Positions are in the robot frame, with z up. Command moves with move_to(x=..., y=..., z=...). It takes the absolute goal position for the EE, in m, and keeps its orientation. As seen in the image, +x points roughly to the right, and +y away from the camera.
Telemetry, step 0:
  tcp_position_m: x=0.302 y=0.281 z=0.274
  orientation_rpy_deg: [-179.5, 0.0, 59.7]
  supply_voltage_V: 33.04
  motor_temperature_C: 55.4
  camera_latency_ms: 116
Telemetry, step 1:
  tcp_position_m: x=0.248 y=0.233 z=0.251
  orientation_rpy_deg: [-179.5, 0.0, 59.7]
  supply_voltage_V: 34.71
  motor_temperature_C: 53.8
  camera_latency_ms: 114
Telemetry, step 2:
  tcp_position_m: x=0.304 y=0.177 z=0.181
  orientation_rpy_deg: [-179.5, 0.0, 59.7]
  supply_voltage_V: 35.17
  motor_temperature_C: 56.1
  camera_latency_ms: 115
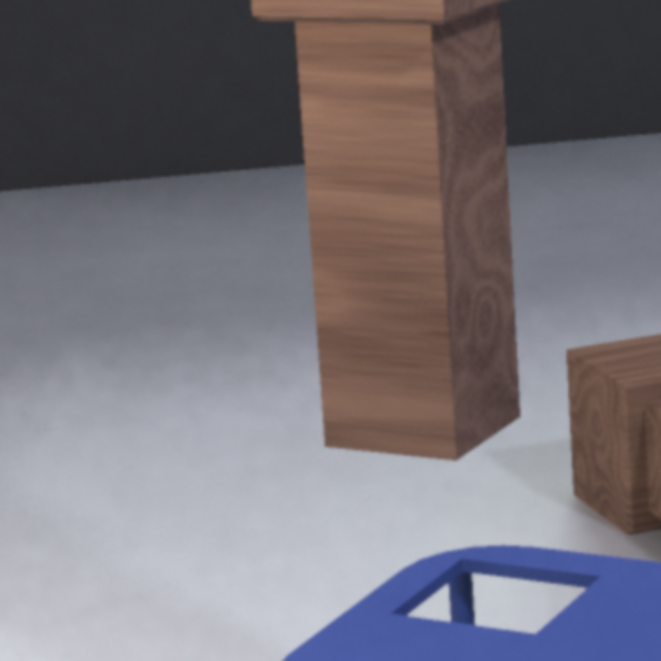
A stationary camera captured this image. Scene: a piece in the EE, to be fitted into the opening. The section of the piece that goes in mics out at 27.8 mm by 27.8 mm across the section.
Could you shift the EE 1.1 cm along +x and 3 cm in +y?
move_to(x=0.315, y=0.207, z=0.181)

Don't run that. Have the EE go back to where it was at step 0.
move_to(x=0.302, y=0.281, z=0.274)

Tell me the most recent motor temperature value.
56.1 C
